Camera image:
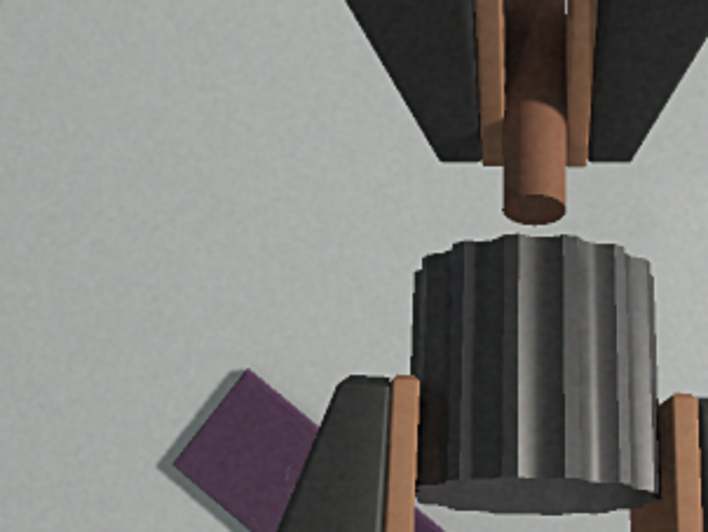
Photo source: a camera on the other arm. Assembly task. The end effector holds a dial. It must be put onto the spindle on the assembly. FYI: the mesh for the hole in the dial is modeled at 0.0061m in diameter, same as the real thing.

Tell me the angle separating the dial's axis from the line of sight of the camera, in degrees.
71

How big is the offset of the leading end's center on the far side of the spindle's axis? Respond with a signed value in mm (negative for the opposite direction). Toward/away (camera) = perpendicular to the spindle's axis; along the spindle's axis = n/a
0

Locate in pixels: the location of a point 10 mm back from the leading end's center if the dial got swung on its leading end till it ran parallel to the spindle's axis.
(532, 384)

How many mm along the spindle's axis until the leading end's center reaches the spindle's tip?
7 mm

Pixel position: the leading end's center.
(533, 276)

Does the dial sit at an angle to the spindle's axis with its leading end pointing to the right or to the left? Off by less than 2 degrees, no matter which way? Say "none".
none

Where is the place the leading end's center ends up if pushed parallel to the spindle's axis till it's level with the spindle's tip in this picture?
(533, 210)

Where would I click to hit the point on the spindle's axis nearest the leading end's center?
(533, 276)

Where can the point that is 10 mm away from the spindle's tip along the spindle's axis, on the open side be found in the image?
(533, 312)

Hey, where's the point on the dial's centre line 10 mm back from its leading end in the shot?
(533, 388)

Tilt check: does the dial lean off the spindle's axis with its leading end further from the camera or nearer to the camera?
nearer

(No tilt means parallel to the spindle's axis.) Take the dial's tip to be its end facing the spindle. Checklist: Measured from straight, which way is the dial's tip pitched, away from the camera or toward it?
The tip is pitched 7° toward the camera.

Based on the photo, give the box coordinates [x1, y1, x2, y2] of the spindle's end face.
[502, 194, 566, 225]

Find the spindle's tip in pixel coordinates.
(534, 210)

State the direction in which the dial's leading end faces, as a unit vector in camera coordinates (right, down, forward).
[0.02, -0.94, 0.34]
